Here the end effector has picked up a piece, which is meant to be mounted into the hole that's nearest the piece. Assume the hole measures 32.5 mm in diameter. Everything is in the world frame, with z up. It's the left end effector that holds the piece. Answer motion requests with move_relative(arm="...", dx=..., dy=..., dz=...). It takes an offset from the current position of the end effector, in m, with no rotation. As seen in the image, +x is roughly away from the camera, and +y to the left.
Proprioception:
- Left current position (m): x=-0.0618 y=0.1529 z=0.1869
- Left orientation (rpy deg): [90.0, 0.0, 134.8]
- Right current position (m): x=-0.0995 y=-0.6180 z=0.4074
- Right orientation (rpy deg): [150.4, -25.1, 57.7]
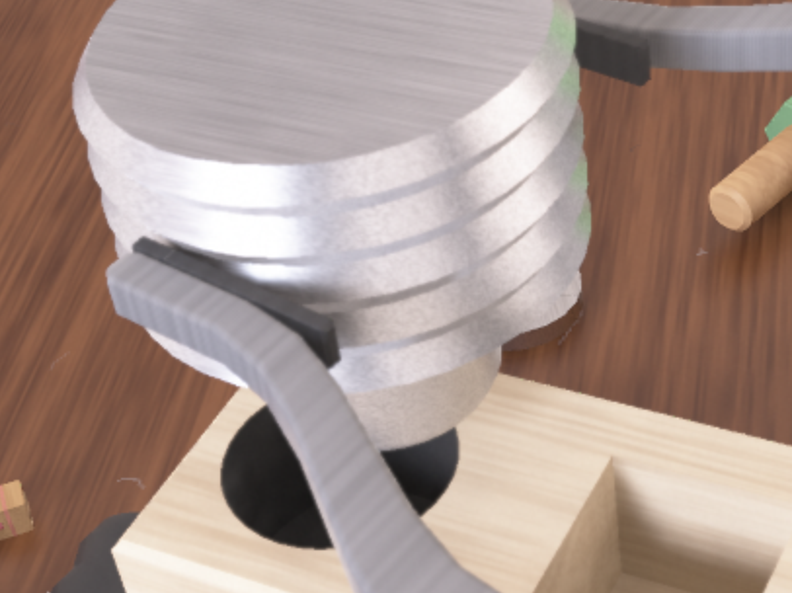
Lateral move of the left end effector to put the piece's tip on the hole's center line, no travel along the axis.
move_relative(arm="left", dx=-0.0046, dy=0.0079, dz=0.0000)
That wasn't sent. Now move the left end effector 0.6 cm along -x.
move_relative(arm="left", dx=-0.0060, dy=0.0000, dz=0.0000)
